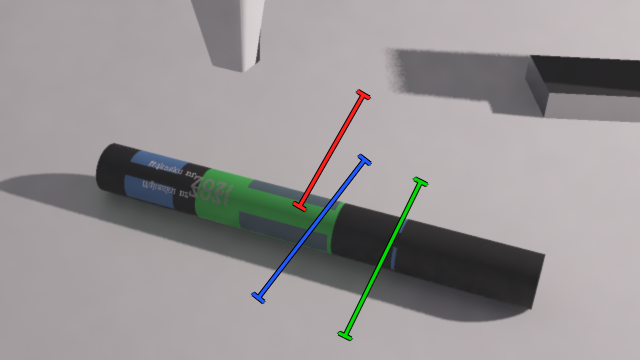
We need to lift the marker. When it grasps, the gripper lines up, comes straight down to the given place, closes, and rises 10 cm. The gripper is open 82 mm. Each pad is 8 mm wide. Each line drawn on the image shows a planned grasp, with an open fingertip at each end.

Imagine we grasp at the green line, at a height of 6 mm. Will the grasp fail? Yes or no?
No
